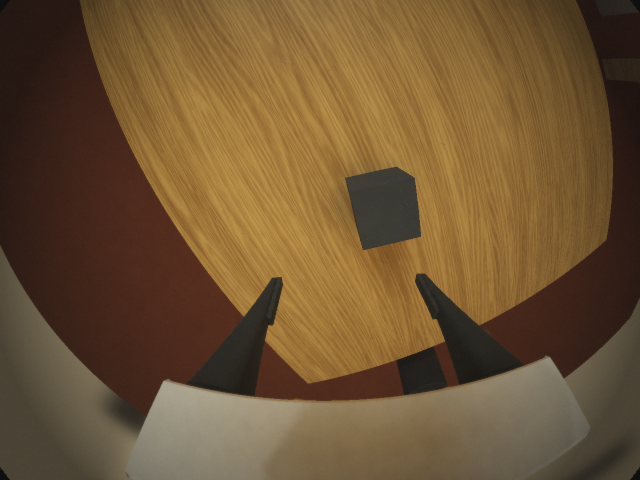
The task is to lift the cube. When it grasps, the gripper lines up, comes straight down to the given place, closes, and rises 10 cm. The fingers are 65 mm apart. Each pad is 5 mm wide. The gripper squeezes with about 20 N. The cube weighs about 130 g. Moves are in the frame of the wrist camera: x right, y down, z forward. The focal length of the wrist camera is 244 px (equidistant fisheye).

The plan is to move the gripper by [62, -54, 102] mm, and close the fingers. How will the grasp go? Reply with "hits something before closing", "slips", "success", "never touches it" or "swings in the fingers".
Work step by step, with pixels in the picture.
Open fingertips: [368, 201] and [433, 202]
Their height above the table: 19 mm
Way in: a finger hits the cube at [373, 217].
Answer: hits something before closing

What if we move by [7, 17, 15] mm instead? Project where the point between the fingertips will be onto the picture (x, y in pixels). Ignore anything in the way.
[359, 306]

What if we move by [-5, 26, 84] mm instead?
[331, 294]

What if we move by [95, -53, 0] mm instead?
[503, 183]

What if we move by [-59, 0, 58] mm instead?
[259, 266]
